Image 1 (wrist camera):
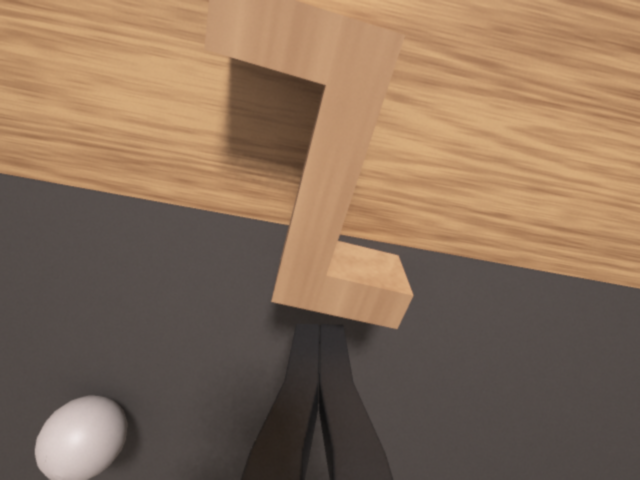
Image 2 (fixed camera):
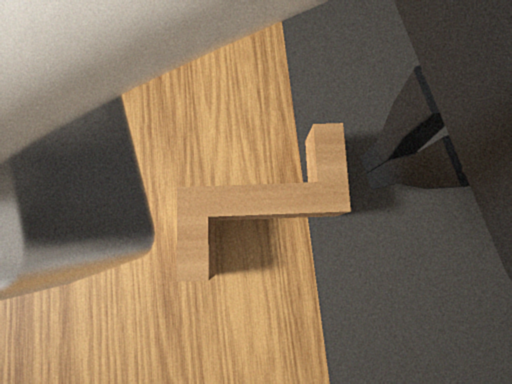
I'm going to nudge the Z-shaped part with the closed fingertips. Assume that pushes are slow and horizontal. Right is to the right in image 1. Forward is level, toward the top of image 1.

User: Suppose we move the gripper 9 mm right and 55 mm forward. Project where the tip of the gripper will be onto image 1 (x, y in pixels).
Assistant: [344, 221]

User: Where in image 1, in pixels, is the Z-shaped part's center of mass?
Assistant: [325, 178]

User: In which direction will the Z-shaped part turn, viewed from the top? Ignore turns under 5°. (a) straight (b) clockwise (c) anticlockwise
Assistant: c

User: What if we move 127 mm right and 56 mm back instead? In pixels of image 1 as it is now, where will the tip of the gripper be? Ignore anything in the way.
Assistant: [575, 425]

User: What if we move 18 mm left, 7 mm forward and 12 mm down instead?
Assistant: [279, 307]
